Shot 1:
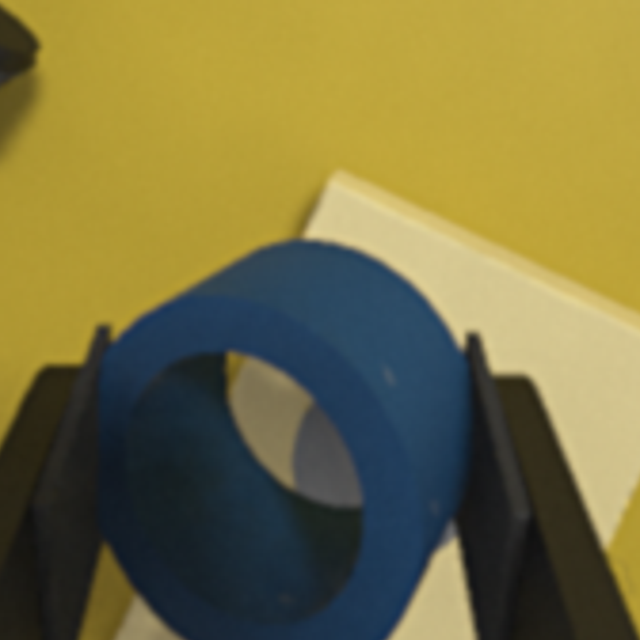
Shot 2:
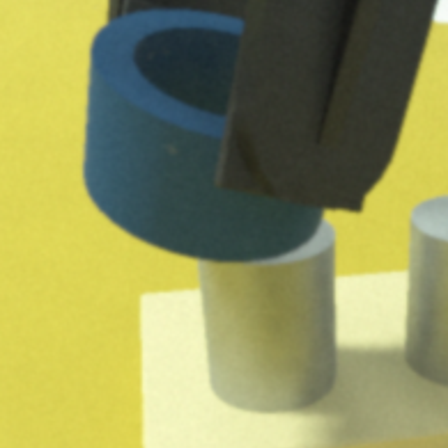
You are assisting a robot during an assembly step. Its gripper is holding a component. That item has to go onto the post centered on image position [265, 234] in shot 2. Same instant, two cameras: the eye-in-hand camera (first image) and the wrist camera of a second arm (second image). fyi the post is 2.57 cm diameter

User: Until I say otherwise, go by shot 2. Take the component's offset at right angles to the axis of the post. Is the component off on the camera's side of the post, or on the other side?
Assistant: the camera's side
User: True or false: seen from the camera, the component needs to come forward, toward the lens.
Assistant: False
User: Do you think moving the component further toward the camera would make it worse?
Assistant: Yes
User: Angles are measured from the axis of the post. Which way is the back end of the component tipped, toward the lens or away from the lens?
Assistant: Toward the lens
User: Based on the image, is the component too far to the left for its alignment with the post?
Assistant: Yes
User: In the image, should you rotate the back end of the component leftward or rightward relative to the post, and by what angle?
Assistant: Leftward, 13°
